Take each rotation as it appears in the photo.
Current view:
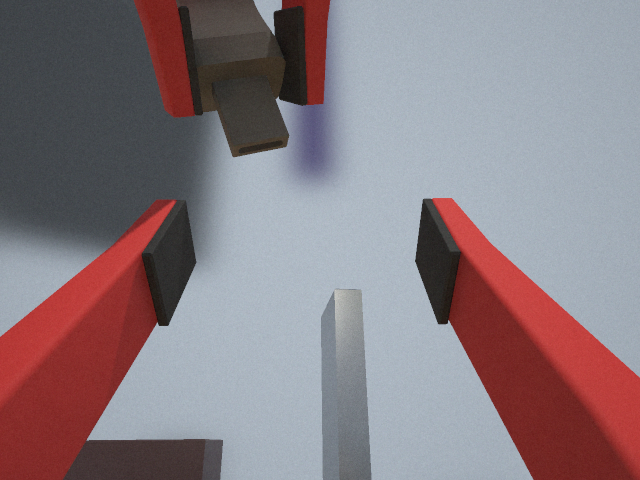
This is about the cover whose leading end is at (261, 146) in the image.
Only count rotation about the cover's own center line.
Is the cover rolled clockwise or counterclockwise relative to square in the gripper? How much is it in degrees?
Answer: 5° counterclockwise
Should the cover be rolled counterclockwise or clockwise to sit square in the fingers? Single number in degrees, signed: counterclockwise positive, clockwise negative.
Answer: -5
